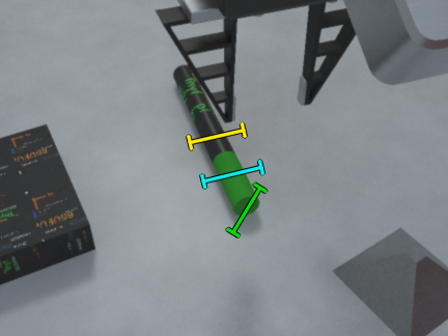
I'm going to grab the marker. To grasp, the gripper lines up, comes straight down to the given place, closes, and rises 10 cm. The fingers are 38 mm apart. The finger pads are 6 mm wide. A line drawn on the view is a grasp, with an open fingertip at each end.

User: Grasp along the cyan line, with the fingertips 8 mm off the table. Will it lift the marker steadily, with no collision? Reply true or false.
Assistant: true
